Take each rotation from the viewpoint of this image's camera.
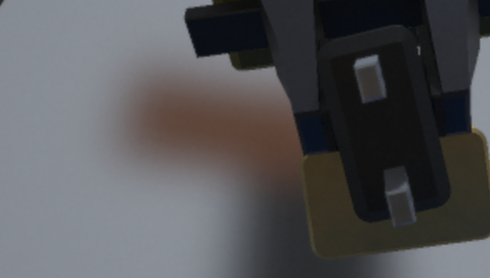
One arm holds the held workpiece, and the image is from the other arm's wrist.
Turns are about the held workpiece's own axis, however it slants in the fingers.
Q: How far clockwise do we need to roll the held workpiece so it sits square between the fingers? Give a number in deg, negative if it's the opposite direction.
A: 6

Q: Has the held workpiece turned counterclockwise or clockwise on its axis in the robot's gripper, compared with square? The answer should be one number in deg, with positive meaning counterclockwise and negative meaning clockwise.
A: 6
